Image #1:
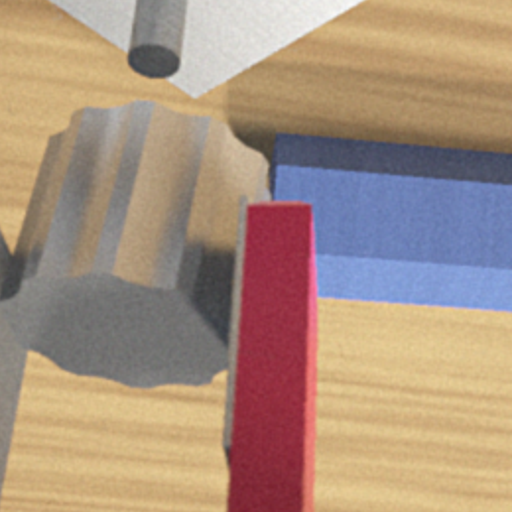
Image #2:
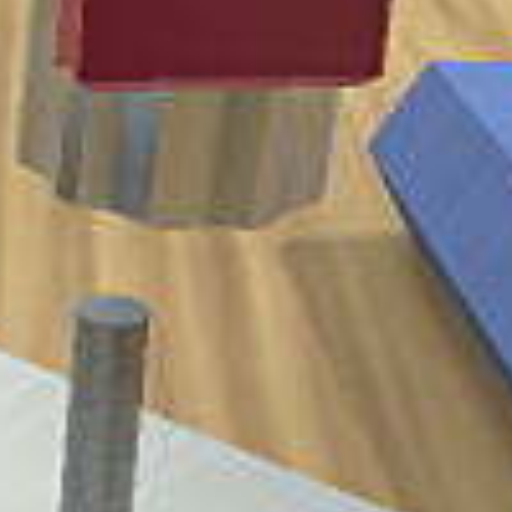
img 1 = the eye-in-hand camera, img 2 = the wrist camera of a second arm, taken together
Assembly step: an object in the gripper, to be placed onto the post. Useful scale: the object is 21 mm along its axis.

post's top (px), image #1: (153, 61)
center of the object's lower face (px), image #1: (160, 171)
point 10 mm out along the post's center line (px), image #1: (144, 128)
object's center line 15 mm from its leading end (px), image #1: (134, 284)
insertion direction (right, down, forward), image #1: [0.00, -0.81, 0.59]
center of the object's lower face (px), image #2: (168, 158)
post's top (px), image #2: (112, 309)
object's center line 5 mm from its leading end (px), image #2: (176, 103)
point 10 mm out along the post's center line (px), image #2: (121, 199)
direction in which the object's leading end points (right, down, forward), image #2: [-0.06, 0.91, 0.42]
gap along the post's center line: 13 mm
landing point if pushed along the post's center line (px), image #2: (156, 299)
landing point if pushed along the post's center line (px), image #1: (171, 84)
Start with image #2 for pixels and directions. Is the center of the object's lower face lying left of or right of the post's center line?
right
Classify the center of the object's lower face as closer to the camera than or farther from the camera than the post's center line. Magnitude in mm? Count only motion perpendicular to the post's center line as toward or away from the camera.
3 mm farther
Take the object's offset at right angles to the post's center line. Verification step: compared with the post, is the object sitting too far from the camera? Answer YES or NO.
YES
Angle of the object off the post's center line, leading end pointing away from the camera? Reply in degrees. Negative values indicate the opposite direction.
+5
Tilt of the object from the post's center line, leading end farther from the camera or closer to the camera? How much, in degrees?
5° farther
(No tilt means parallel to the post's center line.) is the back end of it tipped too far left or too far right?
right
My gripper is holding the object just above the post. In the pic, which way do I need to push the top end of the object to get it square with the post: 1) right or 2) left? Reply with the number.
2
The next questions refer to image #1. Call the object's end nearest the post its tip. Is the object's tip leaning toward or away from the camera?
It's leaning toward the camera.
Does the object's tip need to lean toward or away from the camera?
It needs to lean away from the camera.
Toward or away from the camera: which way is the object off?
Away from the camera
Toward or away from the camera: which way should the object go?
Toward the camera
